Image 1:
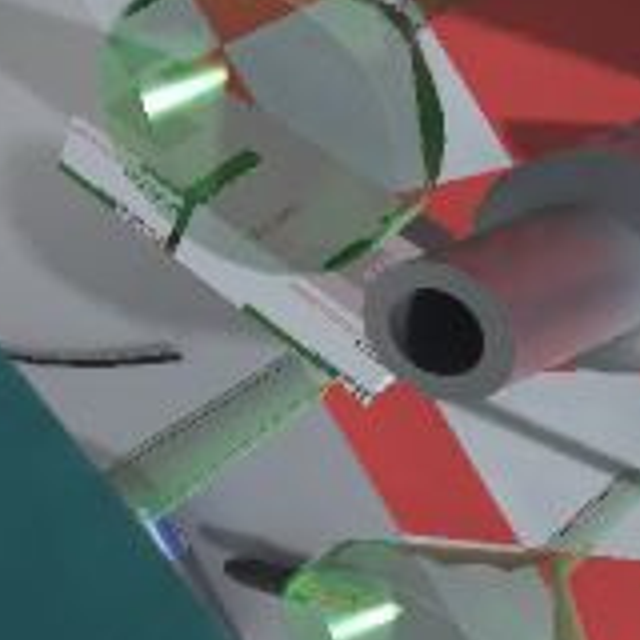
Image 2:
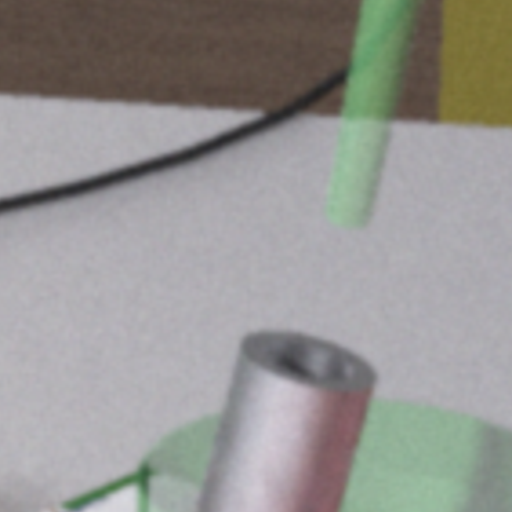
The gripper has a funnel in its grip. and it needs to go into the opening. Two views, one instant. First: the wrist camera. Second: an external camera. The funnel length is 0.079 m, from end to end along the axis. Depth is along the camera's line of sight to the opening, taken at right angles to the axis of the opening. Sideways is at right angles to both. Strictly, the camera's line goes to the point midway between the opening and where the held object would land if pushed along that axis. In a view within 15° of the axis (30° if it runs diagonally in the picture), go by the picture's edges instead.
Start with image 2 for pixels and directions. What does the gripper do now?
Swing the funnel's back end 3° right and 8° away from the camera, pivoting on its leading end. Move the funnel 2.3 mm towards the camera. Then slide it straight in.
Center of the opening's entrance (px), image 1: [434, 332]
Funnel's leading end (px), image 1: [304, 374]
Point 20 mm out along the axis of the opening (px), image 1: [308, 386]
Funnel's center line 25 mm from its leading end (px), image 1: [158, 474]
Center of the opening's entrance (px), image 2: [308, 360]
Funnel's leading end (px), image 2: [347, 217]
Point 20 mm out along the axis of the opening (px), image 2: [351, 206]
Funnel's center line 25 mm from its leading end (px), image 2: [387, 27]
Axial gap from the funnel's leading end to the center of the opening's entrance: 17.7 mm
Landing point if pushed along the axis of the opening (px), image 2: [309, 354]
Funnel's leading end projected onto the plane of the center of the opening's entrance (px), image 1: [414, 327]
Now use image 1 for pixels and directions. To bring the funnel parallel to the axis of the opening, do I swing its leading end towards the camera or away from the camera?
Towards
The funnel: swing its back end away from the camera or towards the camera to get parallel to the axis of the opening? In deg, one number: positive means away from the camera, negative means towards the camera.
4
